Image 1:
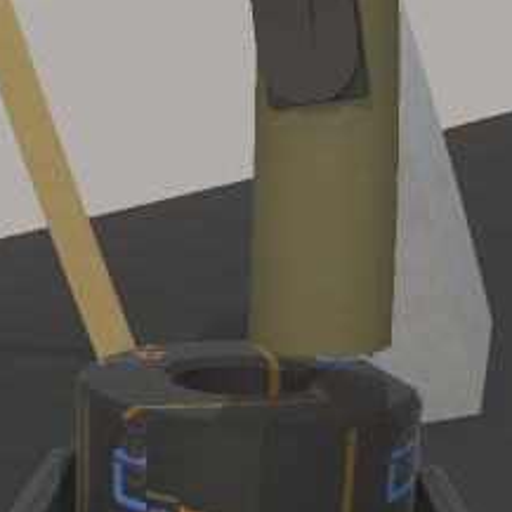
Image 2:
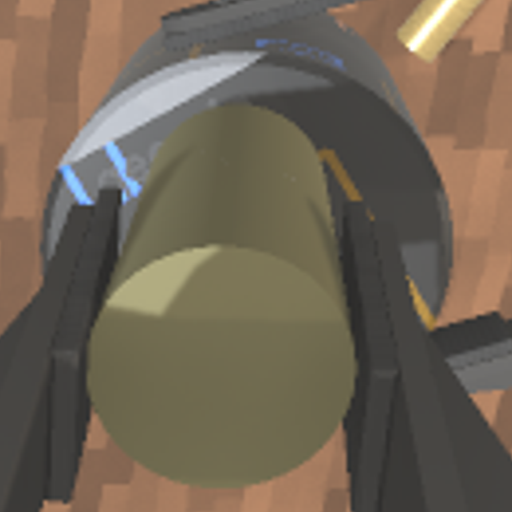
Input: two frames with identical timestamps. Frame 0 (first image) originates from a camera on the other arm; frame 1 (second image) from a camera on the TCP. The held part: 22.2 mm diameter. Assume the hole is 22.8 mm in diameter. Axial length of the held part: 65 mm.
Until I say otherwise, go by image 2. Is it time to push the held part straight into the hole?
Not yet. Move the held part 1.9 mm right and 11.8 mm away from the camera. Then guide it straight in.
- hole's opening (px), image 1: (242, 373)
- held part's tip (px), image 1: (319, 340)
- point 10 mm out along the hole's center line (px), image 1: (245, 312)
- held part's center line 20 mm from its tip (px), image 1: (324, 212)
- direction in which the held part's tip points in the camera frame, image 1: [-0.02, 1.00, -0.03]
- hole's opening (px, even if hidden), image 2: (243, 265)
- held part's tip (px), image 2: (236, 189)
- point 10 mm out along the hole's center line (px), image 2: (241, 288)
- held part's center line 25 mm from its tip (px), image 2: (232, 243)
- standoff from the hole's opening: 6.1 mm
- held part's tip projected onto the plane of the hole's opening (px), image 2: (237, 178)
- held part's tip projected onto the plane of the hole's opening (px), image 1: (317, 378)
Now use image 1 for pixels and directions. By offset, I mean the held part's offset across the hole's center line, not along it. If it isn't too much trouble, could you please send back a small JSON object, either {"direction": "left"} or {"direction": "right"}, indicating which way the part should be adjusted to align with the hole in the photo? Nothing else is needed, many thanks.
{"direction": "left"}
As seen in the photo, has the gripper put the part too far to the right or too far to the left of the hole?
It has put it too far to the right.
